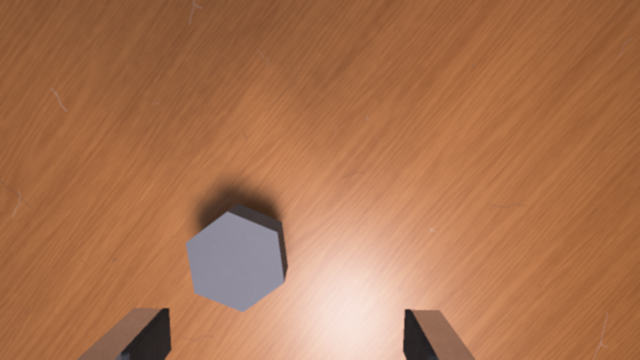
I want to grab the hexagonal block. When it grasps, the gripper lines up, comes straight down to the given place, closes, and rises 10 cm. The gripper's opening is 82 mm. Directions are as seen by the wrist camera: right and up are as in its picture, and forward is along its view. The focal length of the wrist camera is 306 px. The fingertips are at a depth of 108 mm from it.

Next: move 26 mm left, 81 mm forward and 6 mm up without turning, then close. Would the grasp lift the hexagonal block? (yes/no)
yes
